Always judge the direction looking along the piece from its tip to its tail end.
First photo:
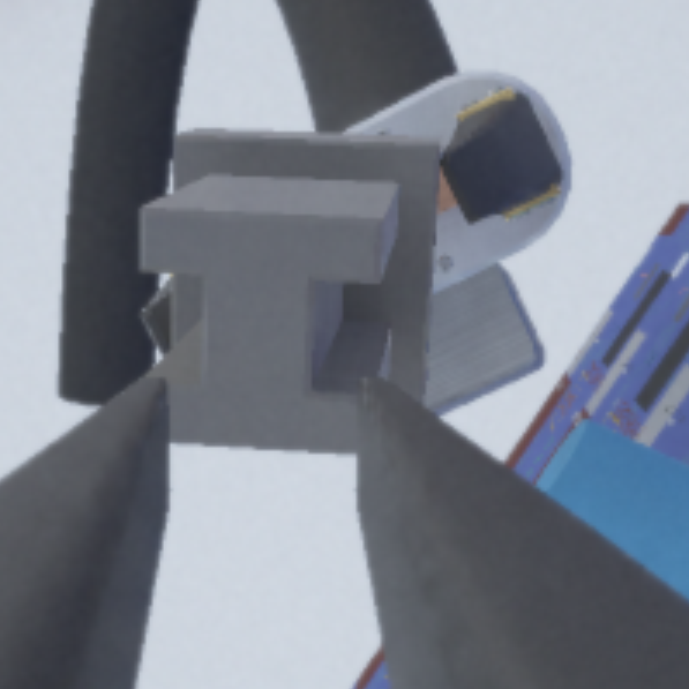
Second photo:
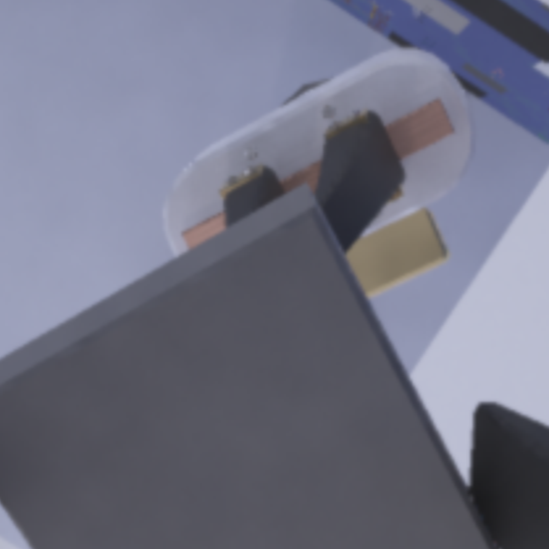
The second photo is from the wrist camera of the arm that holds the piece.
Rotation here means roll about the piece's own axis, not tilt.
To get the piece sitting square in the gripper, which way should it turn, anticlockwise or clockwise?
Anticlockwise
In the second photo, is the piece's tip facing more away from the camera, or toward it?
Away
